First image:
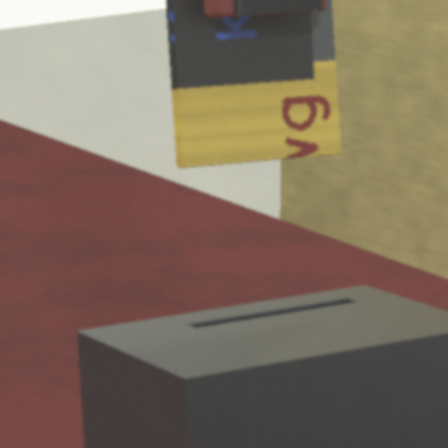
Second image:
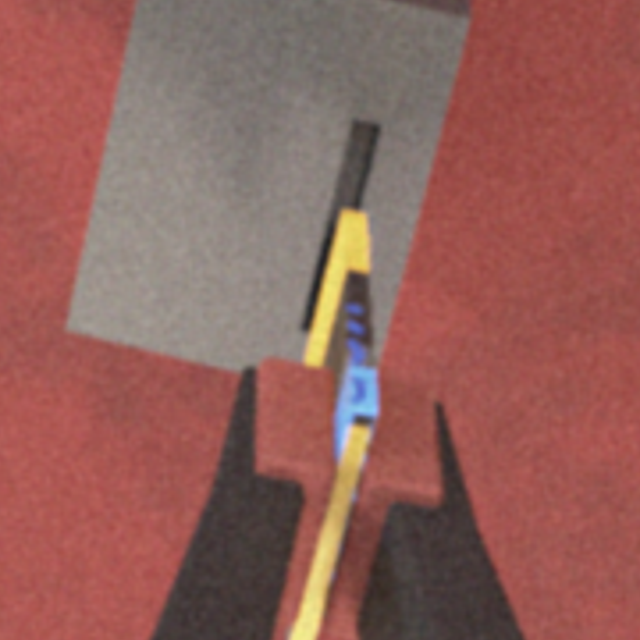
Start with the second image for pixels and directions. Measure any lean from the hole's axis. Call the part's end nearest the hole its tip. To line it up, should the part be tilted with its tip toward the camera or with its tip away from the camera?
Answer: Tilt it 2° with its tip away from the camera.
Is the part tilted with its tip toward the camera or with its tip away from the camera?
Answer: It's tilted 2° with its tip toward the camera.
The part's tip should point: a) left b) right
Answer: b
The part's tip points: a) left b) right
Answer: a
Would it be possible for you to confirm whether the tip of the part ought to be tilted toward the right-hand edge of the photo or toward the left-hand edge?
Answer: It ought to be tilted toward the right-hand edge.
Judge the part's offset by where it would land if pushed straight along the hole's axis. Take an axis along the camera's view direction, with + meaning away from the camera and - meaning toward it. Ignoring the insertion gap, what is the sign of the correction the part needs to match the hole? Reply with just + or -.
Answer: +
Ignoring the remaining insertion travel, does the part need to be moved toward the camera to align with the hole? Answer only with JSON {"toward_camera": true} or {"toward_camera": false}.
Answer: {"toward_camera": false}
